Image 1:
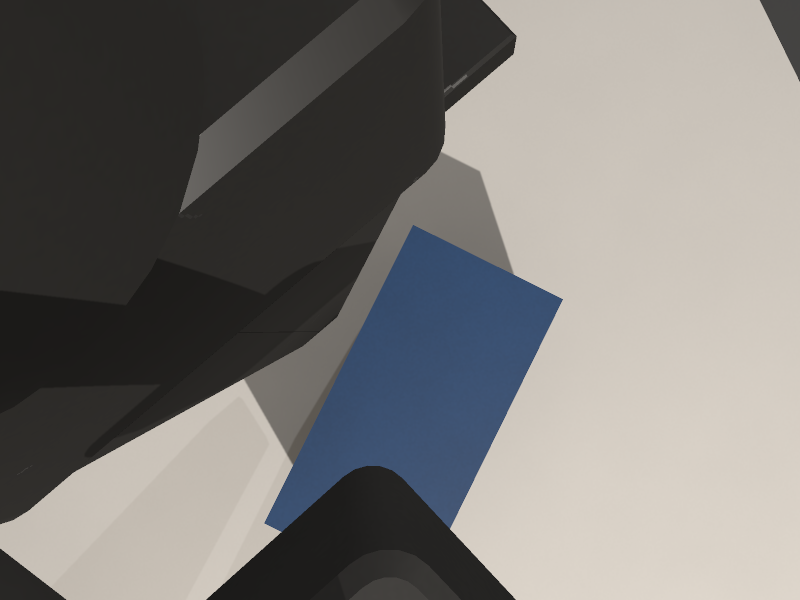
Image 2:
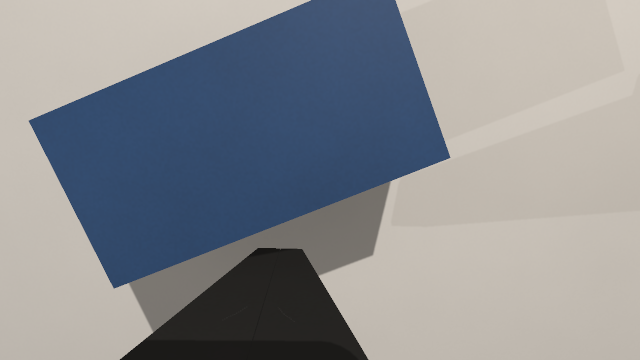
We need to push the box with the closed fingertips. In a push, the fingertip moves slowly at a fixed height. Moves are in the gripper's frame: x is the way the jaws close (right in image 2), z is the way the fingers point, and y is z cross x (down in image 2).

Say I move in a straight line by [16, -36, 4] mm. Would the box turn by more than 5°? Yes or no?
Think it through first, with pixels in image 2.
The push goes from [280, 272] to [345, 135].
In image 2, it goes mostly up.
The center of mass is at [260, 133]. Projected to the push's height, it's at [256, 134].
The push's line passes right of the center of mass.
Pushing up, right of the center of mass, turns it counterclockwise.
Answer: Yes

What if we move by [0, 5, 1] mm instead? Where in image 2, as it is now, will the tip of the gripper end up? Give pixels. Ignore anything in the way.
[281, 285]

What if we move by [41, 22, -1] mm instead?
[429, 349]

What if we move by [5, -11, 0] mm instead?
[299, 232]

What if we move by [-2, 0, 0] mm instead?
[274, 272]

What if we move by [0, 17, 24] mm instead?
[288, 282]
